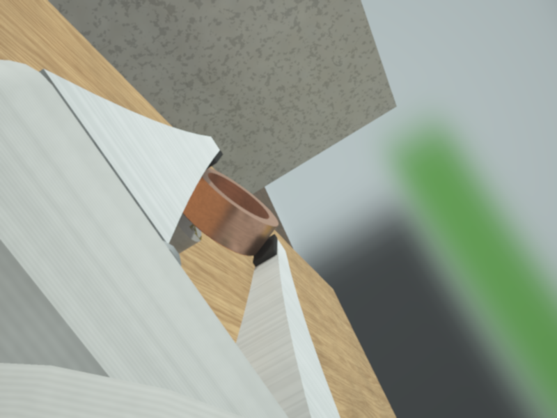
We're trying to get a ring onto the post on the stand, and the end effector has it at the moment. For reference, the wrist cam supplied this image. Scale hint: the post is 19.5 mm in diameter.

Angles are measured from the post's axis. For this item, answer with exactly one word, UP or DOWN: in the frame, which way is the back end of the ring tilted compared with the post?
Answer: UP
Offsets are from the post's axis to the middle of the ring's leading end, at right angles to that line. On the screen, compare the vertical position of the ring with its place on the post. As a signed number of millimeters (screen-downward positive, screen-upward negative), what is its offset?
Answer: +8.3 mm
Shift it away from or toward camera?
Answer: Toward
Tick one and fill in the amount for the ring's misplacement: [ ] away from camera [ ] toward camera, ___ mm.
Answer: Away from camera, 2.0 mm
